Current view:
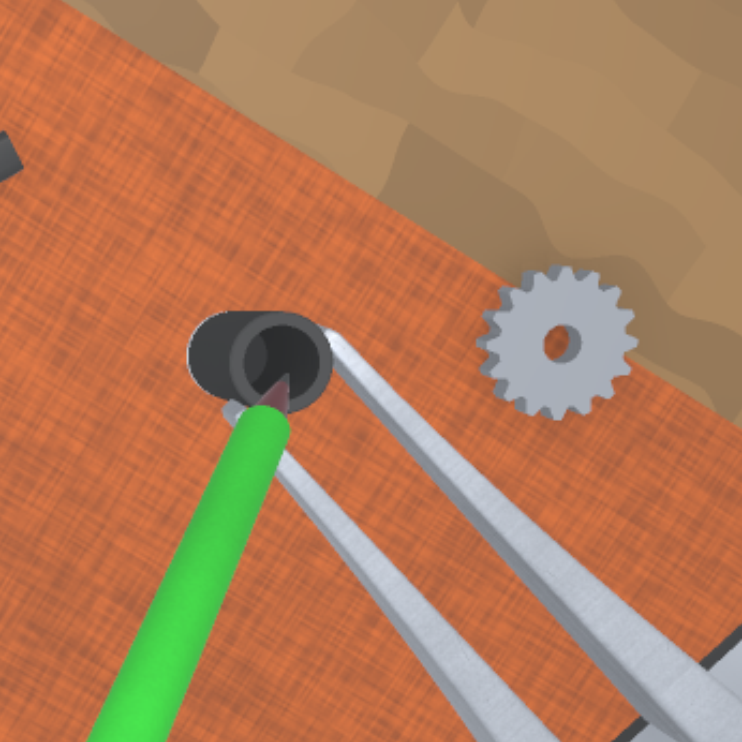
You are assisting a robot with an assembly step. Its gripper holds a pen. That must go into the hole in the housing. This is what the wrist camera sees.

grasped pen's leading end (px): (287, 375)
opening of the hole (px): (281, 363)
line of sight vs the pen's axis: 28.6°
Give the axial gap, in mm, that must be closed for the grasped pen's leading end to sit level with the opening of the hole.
Hard to tell when looking along the axis: roughly 13 to 44 mm. A look from the side would help.
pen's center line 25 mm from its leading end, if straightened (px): (325, 382)
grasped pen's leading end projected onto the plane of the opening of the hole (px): (251, 368)
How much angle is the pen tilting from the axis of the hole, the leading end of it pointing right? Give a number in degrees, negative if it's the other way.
22.6
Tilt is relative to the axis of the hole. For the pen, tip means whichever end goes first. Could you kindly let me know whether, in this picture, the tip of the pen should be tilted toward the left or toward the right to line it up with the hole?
The tip should be tilted toward the left.
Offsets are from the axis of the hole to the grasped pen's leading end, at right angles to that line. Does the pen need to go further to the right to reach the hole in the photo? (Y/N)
Y
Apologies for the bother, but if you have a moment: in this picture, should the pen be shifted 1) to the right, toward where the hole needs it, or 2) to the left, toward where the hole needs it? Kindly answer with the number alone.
1
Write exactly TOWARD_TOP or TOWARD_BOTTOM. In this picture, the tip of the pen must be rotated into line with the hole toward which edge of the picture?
TOWARD_BOTTOM
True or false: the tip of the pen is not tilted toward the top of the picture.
False
